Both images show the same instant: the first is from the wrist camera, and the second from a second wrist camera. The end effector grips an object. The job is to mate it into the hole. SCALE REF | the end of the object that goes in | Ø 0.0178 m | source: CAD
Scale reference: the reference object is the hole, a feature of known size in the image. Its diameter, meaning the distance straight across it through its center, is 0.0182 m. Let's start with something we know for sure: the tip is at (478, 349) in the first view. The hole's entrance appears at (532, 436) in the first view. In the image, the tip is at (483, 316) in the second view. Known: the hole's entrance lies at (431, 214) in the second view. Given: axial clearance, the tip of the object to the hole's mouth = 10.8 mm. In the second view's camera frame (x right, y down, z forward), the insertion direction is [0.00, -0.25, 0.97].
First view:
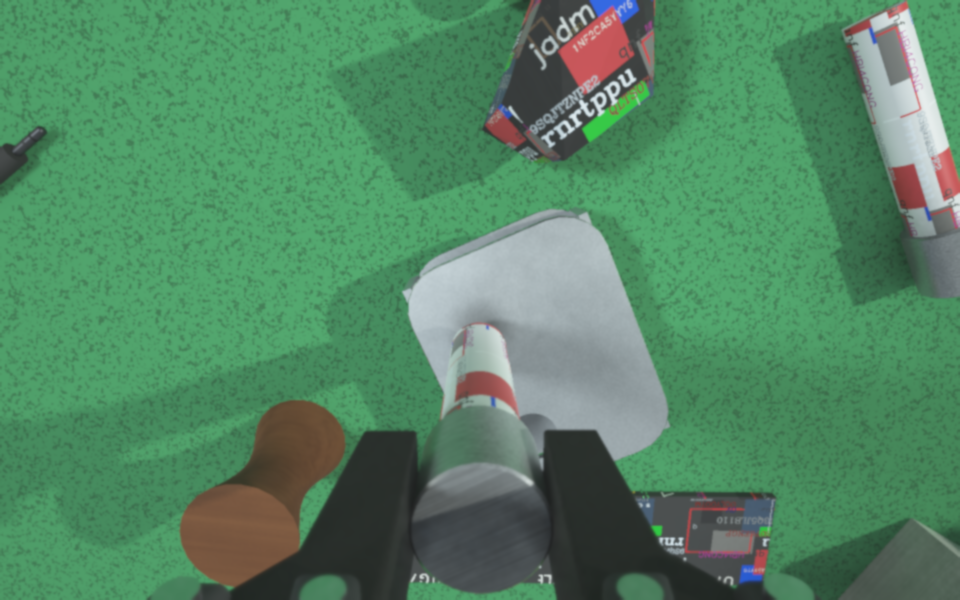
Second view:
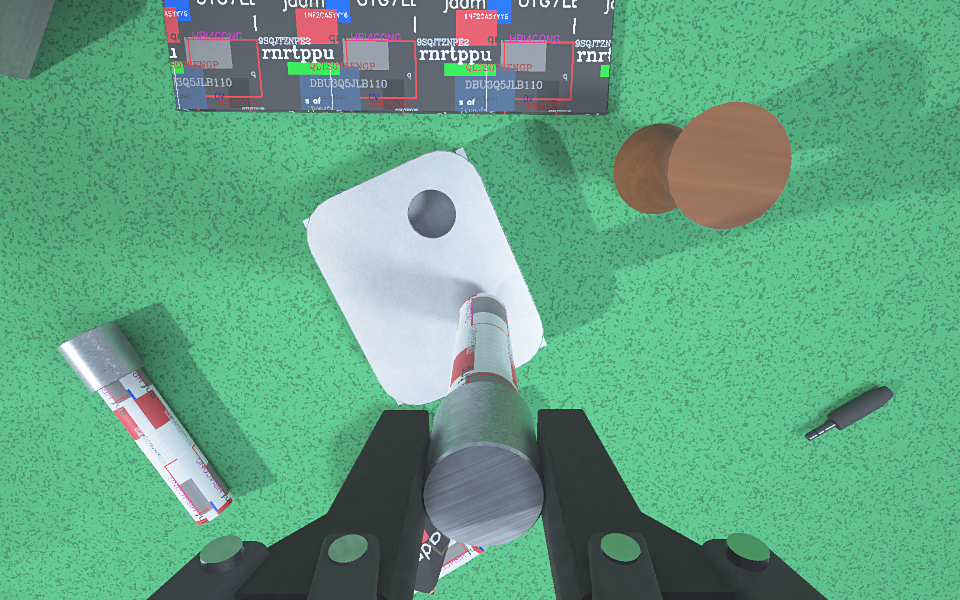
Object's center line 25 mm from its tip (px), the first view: (479, 374)
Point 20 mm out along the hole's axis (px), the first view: (538, 466)
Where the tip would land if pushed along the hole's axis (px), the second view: (483, 308)
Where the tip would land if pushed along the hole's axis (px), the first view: (478, 339)
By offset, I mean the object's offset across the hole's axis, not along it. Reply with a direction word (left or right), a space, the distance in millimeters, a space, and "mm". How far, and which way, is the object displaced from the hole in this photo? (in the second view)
right 19.2 mm
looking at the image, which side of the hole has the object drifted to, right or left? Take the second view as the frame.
right
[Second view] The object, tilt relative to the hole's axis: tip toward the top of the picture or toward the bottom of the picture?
Up
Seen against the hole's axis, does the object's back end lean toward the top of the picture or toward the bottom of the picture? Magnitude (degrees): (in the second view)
3° down
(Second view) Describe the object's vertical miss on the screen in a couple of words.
Too far down
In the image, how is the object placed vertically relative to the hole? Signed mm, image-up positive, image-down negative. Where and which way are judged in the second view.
-36.5 mm
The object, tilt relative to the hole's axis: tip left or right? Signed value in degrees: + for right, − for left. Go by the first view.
0
